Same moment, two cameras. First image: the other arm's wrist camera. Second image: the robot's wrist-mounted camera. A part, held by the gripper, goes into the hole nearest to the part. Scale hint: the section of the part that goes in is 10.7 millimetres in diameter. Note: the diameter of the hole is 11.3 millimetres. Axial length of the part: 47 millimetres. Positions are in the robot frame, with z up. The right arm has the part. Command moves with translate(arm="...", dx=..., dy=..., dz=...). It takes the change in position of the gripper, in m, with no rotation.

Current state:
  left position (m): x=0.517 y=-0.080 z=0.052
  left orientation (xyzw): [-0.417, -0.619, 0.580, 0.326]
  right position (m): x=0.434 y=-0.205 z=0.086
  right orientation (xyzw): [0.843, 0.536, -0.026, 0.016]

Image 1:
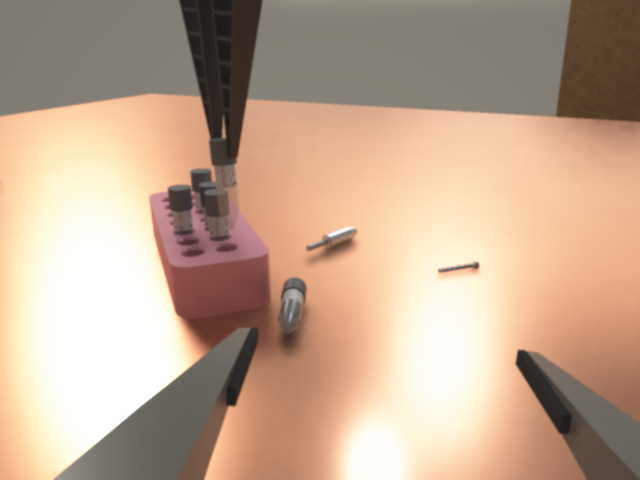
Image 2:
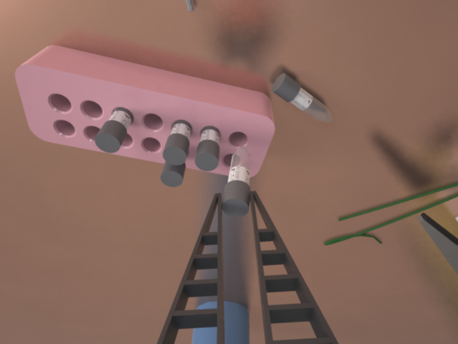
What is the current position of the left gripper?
x=0.517 y=-0.080 z=0.052
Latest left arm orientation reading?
[-0.417, -0.619, 0.580, 0.326]
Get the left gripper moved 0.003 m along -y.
translate(arm="left", dx=0.000, dy=-0.003, dz=0.000)
